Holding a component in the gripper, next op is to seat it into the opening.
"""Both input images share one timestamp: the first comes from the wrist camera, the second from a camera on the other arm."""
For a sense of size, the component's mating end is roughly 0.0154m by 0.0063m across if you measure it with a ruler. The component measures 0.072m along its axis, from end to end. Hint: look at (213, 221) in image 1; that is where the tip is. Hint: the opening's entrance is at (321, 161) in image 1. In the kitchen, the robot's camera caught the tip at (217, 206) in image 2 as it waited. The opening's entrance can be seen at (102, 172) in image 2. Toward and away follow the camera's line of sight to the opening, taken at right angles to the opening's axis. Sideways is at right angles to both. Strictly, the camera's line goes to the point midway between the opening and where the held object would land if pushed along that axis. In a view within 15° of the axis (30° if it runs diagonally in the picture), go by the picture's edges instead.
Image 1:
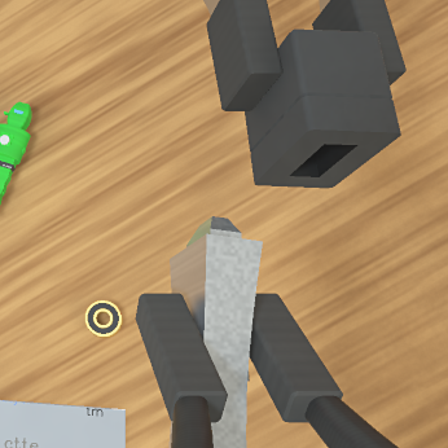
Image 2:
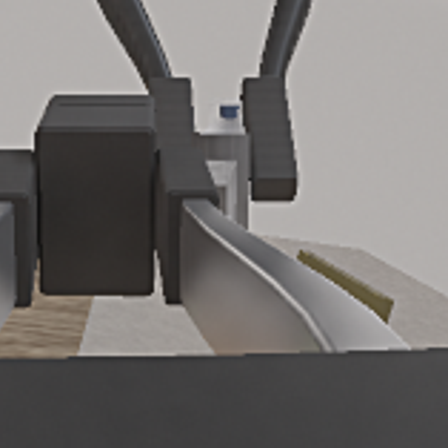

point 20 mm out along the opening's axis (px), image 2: (107, 144)

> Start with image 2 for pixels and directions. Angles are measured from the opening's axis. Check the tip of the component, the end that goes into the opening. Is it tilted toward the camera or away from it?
Toward the camera

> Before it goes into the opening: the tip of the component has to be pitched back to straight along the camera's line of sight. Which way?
Away from the lens

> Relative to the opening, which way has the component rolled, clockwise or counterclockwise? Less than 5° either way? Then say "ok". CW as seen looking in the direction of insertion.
ok
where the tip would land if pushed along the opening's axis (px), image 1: (208, 175)

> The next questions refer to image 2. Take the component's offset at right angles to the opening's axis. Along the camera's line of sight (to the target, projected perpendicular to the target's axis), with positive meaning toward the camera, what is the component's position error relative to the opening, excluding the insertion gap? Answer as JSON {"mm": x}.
{"mm": -9.7}

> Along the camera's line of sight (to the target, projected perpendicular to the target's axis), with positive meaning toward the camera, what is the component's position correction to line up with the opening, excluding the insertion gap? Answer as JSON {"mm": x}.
{"mm": 9.7}

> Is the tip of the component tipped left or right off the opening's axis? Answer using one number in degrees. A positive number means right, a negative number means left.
-6
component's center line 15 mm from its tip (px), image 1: (210, 289)
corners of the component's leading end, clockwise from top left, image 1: (199, 225), (212, 216), (227, 218), (214, 227)
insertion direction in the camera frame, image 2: [-0.07, 0.28, -0.96]
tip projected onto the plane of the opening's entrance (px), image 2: (221, 224)

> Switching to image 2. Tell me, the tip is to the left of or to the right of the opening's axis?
right

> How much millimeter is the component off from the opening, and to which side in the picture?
20.4 mm to the right
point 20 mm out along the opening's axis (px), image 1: (337, 251)
